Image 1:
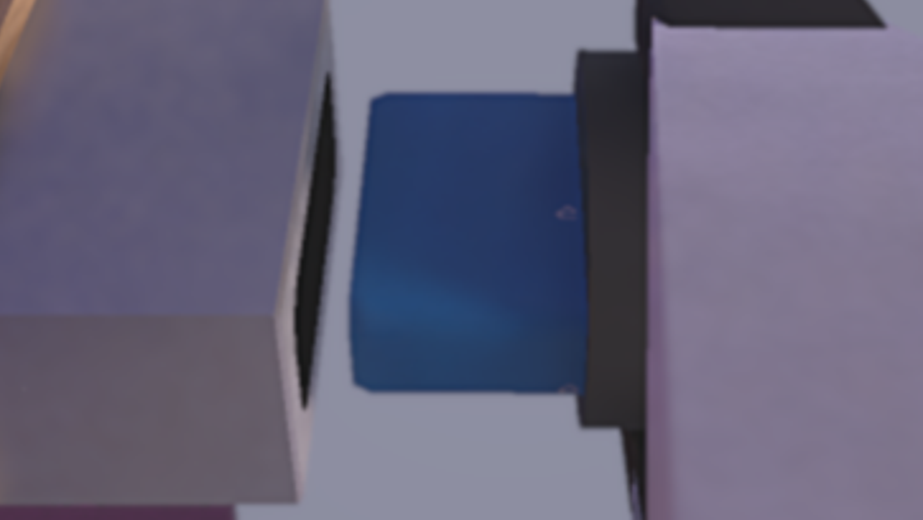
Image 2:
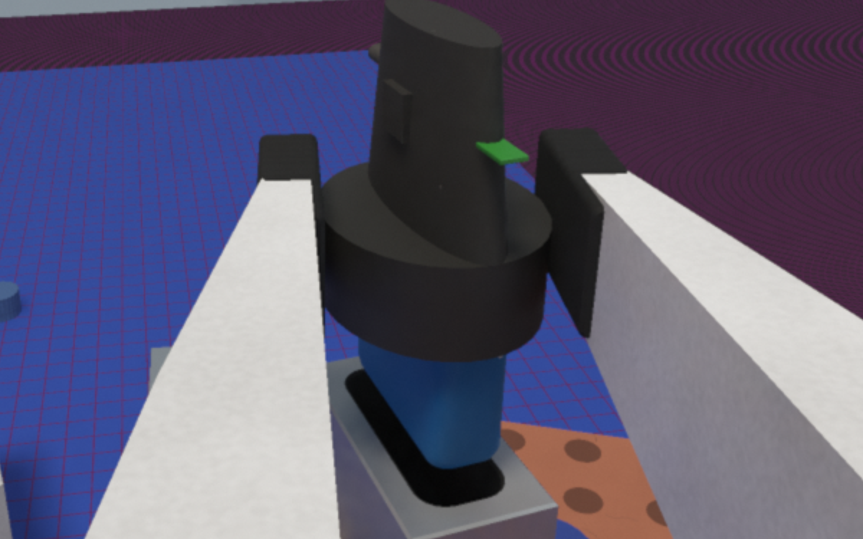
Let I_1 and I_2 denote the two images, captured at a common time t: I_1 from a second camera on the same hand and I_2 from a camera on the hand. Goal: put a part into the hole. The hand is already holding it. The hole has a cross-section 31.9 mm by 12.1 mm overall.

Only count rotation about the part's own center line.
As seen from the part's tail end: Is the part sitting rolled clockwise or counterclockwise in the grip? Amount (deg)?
17° counterclockwise
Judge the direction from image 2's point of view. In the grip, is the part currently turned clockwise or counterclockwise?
Counterclockwise
